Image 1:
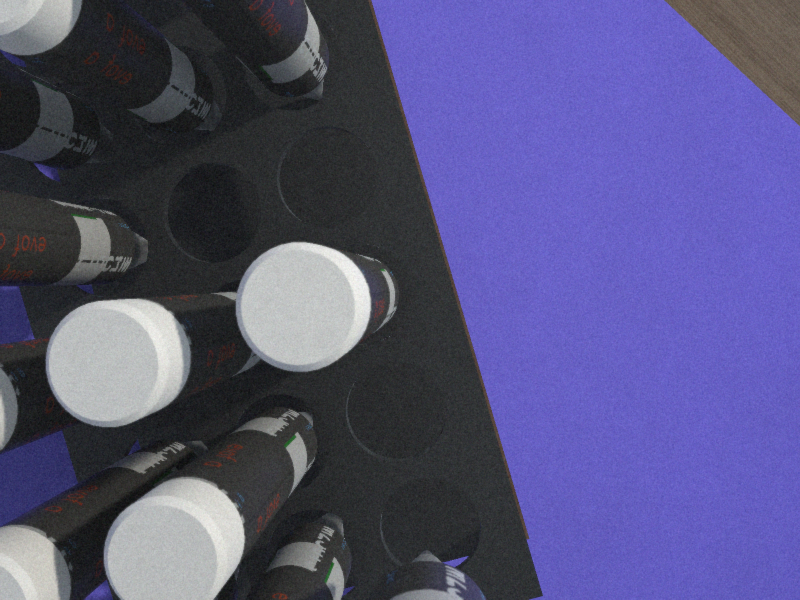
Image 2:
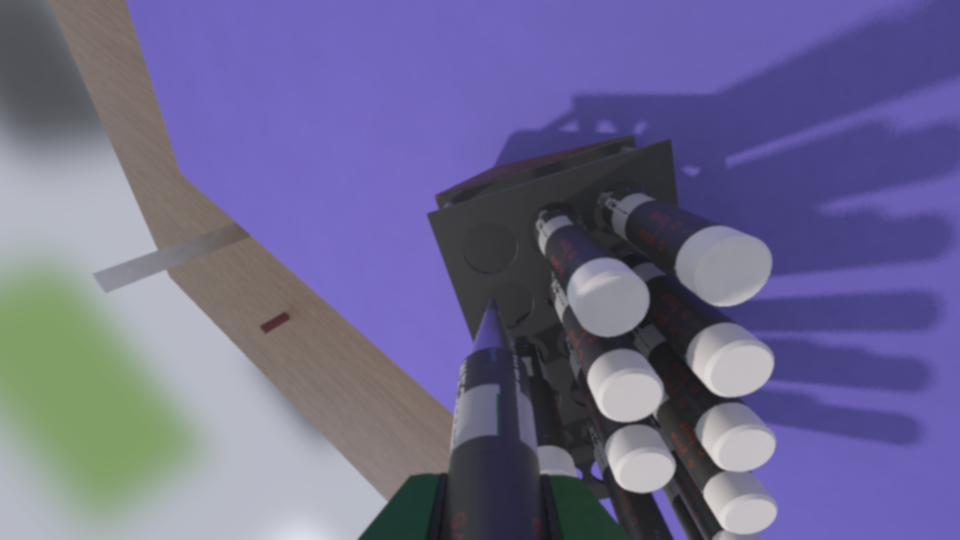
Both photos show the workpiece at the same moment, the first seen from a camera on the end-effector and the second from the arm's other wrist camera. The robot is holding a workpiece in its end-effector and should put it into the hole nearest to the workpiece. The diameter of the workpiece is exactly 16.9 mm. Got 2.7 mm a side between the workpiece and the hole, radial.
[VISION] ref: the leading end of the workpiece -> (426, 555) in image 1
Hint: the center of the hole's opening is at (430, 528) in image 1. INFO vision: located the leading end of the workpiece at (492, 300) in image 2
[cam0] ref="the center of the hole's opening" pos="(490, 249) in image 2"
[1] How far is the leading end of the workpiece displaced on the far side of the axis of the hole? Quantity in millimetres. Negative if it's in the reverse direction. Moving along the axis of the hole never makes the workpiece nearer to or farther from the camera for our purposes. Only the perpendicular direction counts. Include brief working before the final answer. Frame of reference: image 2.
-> Image 2: leading end at (492, 300), hole at (490, 249)
Image 1: leading end at (426, 555), hole at (430, 528)
Let g be the gap along the axis, d the offset away from image 2's camera, and s the offset to the right in image 2
s ≈ -0.8 mm
In image 2 it looks 16.6 mm out along the axis: 0.31 g + 0.95 d + 0.01 s = 16.6
In image 1 it looks 4.6 mm out along the axis: 0.33 g - 0.93 d + 0.15 s = 4.6
Solving: g = 33.1 mm, d = 6.7 mm
Answer: 6.7
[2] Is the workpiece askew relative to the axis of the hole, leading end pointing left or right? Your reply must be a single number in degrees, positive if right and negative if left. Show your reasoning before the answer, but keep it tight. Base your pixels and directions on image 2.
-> Leading end at (492, 300)
50 mm back along its center line: (493, 429)
If it were straight, that would be at (502, 408)
The difference has a component of 10.5 px left
At about 4.92 px/mm, that's 10.5 / 4.92 = 2.1 mm
Its back end leans asin(2.1 / 50) = 2° that way, so its leading end points right
Answer: 2
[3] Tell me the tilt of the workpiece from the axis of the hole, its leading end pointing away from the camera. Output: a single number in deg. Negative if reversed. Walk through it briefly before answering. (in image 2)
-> Leading end at (492, 300)
50 mm back along its center line: (493, 429)
If it were straight, that would be at (502, 408)
The difference has a component of 20.7 px away from the camera
At about 3.87 px/mm, that's 20.7 / 3.87 = 5.3 mm
Its back end leans asin(5.3 / 50) = 6° that way, so its leading end points towards the camera
Answer: -6
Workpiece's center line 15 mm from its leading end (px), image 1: (426, 581)
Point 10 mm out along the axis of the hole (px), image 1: (428, 544)
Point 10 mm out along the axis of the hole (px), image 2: (491, 257)
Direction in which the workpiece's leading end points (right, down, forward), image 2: [0.03, -0.46, 0.89]
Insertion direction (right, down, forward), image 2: [-0.01, -0.36, 0.93]
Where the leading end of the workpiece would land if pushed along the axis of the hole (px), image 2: (489, 264)
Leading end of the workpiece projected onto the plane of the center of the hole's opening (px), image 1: (431, 497)
